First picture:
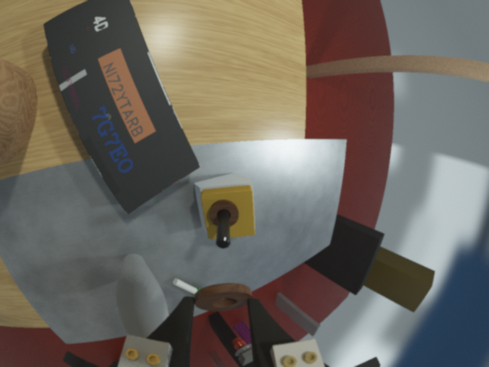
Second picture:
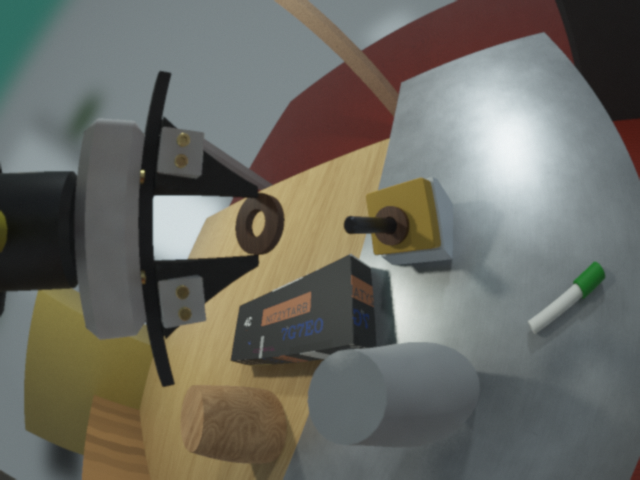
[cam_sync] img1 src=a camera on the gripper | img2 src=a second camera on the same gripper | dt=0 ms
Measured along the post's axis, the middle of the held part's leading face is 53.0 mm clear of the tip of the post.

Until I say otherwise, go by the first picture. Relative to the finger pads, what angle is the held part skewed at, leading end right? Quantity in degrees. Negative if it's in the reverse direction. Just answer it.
-8

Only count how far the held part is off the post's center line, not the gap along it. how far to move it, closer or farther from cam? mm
farther, 7 mm

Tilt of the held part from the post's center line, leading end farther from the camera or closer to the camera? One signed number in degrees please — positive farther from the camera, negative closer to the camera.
-15

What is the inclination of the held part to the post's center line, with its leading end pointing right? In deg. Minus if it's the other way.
-8

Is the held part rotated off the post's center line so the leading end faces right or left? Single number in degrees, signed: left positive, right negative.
8
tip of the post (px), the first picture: (223, 244)
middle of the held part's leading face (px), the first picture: (222, 294)
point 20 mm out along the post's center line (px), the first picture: (222, 262)
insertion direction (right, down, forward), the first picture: [-0.08, -0.33, 0.94]
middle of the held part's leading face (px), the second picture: (261, 224)
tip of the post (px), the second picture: (348, 224)
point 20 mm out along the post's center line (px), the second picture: (323, 224)
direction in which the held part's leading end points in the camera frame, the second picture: [0.53, 0.10, 0.84]
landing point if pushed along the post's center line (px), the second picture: (339, 225)
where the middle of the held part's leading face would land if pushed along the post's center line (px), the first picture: (223, 236)

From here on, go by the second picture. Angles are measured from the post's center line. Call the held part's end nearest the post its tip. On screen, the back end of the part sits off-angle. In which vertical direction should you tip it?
Down

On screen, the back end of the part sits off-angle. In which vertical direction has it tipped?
Up
